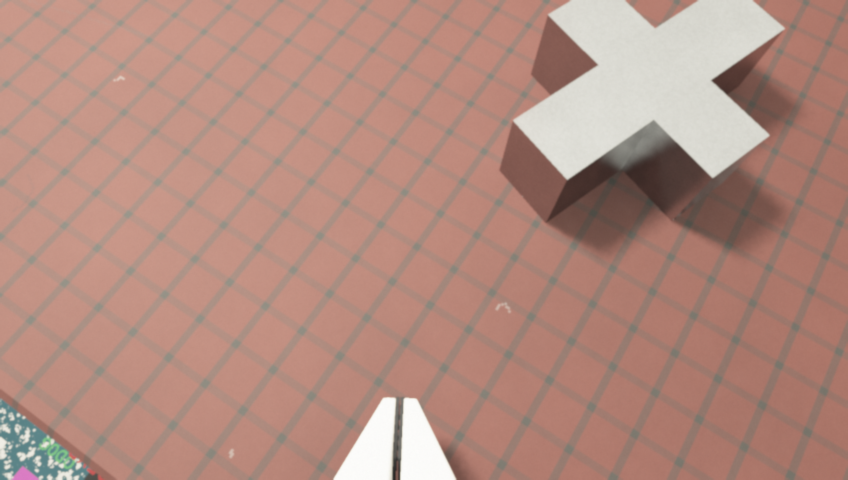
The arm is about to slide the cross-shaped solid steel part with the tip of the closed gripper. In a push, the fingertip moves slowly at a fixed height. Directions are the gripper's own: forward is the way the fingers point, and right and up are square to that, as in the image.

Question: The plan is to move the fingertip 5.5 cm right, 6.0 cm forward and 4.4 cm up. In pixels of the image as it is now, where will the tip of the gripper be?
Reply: [621, 119]

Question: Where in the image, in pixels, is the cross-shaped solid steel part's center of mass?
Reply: [637, 101]

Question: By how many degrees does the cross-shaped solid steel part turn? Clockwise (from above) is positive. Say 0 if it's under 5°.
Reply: 0

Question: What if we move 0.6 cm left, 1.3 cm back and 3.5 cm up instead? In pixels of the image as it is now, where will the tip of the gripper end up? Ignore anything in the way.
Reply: [366, 315]
